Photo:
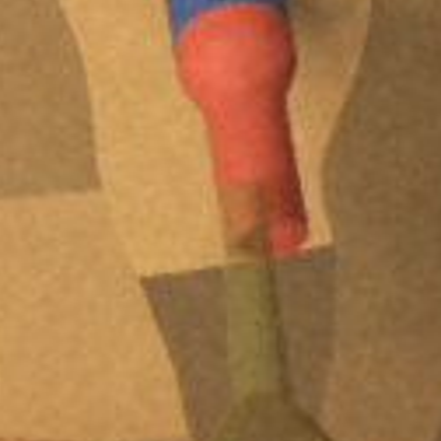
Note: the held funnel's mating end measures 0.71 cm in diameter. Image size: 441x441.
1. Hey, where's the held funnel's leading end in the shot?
(242, 191)
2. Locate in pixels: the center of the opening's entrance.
(268, 241)
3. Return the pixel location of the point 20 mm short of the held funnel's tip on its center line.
(256, 342)
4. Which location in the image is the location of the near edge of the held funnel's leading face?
(240, 178)
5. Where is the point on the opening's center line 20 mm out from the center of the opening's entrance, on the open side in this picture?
(291, 374)
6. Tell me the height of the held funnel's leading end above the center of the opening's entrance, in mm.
3 mm
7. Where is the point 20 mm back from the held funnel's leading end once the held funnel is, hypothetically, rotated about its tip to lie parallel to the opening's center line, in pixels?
(268, 343)
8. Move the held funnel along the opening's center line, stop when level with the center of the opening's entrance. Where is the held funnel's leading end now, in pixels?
(239, 172)
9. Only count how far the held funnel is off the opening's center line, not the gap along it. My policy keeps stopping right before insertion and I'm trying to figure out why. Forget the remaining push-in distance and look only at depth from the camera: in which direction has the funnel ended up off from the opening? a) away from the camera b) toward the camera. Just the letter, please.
b
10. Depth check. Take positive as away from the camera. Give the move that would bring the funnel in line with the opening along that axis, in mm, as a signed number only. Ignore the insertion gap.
+18
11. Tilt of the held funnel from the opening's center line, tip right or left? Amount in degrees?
right, 3.8°
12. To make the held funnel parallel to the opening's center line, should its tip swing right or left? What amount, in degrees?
left, 3.8°
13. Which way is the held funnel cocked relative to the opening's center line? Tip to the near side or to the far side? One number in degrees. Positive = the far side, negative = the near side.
2.1
